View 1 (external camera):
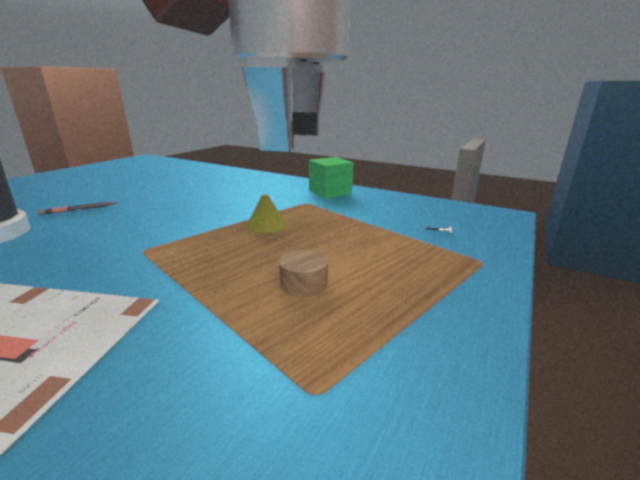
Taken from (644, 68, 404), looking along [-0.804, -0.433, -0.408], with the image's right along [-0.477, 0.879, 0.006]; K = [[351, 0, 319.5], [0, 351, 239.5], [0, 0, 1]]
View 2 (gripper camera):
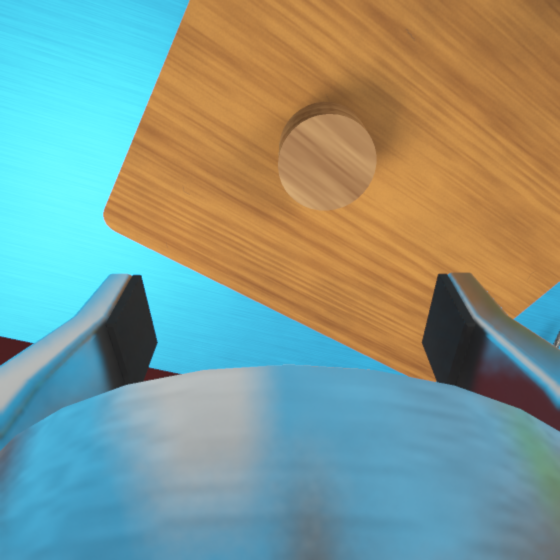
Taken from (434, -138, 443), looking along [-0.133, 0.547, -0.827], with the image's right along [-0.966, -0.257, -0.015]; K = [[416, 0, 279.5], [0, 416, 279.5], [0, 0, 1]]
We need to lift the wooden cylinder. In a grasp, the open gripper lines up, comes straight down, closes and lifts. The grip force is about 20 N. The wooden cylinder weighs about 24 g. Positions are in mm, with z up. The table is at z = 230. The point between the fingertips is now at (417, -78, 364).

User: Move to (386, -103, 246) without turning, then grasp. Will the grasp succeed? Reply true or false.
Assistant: false

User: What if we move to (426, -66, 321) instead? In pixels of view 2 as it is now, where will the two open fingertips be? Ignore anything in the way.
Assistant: (157, 252) and (354, 251)

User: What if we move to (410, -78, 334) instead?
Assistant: (200, 253) and (422, 252)

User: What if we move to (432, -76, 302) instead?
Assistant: (156, 198) and (341, 197)

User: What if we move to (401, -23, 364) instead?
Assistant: (187, 450) and (397, 451)

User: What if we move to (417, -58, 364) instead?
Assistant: (144, 365) and (395, 365)

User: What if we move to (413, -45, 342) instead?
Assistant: (174, 348) and (377, 348)

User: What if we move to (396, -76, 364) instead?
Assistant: (236, 332) and (505, 332)

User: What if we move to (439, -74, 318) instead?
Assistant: (121, 219) and (323, 218)
